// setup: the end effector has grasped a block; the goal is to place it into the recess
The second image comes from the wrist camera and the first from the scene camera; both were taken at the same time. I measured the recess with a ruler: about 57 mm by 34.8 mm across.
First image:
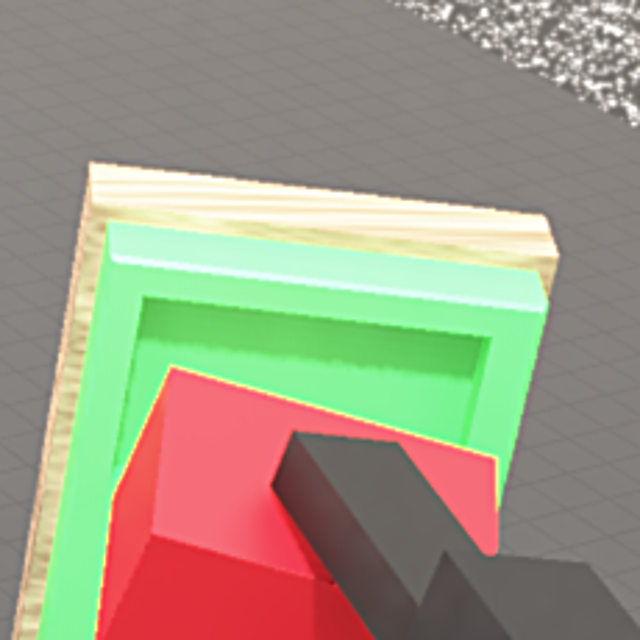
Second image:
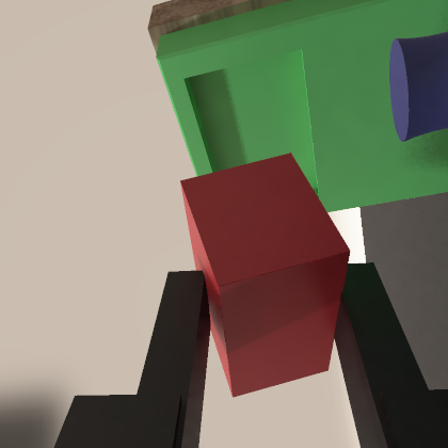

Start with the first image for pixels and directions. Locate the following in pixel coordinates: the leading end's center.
(301, 477)
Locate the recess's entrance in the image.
(297, 410)
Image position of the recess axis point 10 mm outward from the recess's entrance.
(302, 438)
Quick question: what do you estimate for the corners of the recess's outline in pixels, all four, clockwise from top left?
(142, 295), (492, 336), (448, 522), (109, 481)
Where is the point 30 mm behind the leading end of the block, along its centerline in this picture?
(291, 615)
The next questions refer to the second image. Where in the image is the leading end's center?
(240, 237)
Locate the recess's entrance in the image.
(258, 146)
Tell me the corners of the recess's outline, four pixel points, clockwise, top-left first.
(183, 78), (301, 49), (319, 202), (226, 218)
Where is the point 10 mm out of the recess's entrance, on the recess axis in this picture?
(259, 165)
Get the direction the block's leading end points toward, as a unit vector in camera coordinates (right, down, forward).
[-0.24, -0.76, 0.60]
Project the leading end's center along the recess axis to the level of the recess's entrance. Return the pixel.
(239, 160)
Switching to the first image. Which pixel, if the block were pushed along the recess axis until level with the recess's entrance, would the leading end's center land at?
(283, 369)
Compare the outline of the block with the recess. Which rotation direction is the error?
Clockwise
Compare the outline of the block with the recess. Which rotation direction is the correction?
Counterclockwise
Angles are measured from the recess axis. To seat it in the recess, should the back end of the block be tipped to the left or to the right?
right
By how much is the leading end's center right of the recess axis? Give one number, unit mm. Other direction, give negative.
-1.2
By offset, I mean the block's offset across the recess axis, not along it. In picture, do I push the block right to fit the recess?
Yes
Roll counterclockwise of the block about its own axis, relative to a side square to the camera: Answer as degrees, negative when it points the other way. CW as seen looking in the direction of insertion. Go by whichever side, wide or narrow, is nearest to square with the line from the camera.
-17
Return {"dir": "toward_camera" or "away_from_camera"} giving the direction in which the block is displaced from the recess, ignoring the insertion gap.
{"dir": "toward_camera"}
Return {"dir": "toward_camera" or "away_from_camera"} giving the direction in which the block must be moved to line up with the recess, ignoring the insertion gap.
{"dir": "away_from_camera"}
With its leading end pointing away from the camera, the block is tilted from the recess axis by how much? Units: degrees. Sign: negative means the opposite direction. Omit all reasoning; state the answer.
-14
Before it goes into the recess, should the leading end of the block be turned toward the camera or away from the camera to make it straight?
away
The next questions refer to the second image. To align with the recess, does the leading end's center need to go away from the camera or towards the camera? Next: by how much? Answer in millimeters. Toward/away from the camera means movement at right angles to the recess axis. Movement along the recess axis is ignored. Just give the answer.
towards, 4.7 mm
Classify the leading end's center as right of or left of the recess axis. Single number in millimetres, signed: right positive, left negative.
-6.5
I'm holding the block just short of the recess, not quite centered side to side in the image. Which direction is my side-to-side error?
Leftward.
